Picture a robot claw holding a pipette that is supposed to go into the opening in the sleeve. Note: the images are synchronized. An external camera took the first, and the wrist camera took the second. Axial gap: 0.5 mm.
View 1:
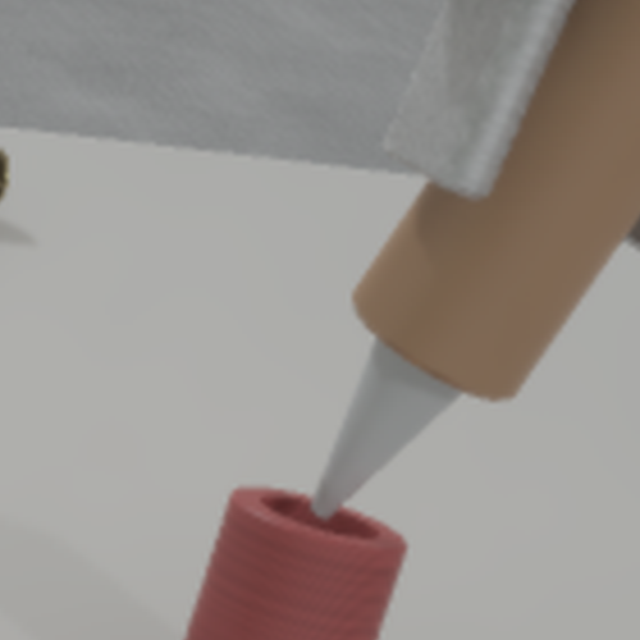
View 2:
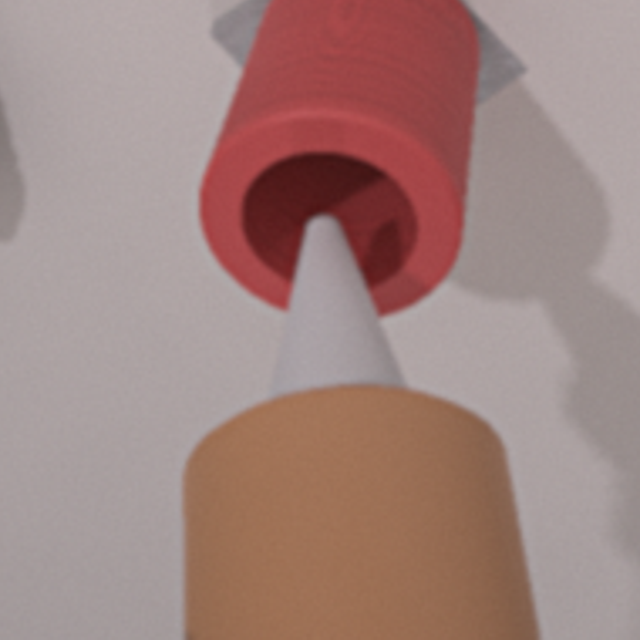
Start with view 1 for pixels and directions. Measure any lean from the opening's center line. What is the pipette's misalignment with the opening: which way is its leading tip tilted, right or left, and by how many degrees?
Left, 15.6 degrees
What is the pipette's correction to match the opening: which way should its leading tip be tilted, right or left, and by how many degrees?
Right, 15.6 degrees
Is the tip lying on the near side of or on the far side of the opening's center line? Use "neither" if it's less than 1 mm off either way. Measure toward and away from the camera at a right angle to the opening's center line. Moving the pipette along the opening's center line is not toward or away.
neither
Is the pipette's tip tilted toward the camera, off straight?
No.
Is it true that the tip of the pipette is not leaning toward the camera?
Yes
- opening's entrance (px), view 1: (320, 517)
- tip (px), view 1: (318, 512)
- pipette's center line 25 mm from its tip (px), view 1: (446, 325)
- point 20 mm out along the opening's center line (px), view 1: (376, 344)
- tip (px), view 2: (323, 227)
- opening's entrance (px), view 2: (328, 224)
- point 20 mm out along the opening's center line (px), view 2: (286, 405)
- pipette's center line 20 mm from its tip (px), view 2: (343, 449)
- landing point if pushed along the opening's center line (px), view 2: (324, 224)
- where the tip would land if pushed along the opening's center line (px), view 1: (317, 516)
